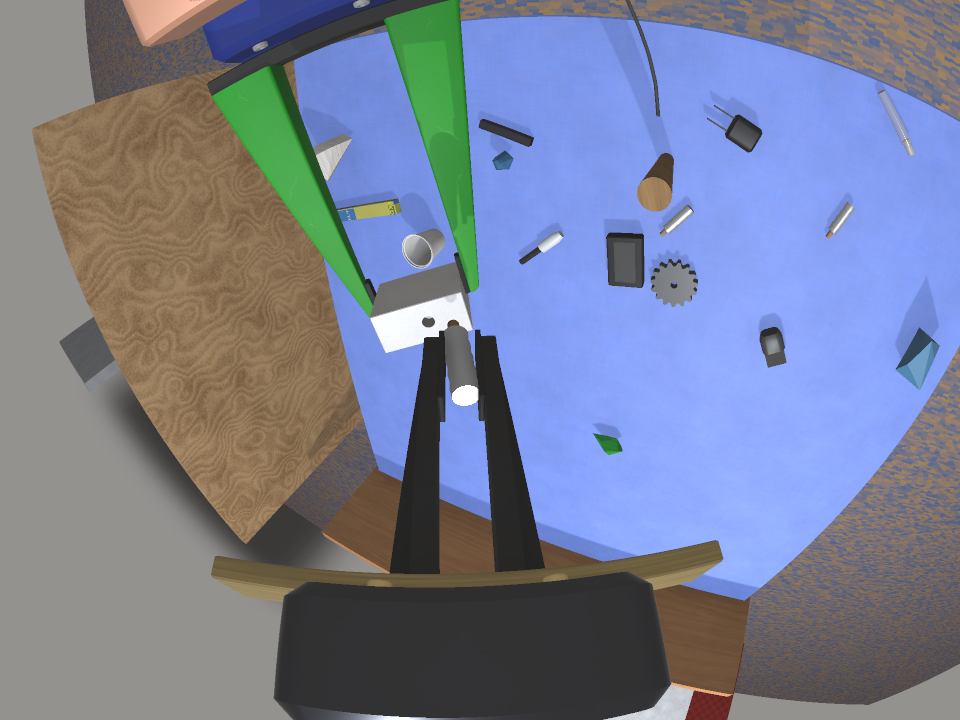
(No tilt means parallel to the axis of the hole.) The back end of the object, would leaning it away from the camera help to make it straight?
No

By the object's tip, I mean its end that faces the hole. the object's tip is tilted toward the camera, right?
yes

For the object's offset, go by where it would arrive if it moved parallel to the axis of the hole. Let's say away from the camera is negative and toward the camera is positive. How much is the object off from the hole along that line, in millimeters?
+2.9 mm

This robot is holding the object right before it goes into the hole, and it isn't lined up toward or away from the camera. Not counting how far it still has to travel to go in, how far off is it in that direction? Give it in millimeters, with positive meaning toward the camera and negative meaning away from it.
+2.9 mm

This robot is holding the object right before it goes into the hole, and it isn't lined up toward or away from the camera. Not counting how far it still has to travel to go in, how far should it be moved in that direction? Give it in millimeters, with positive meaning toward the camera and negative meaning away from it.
-2.9 mm

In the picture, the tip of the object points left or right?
left

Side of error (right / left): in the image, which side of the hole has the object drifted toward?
Right

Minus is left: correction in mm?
-9.4 mm
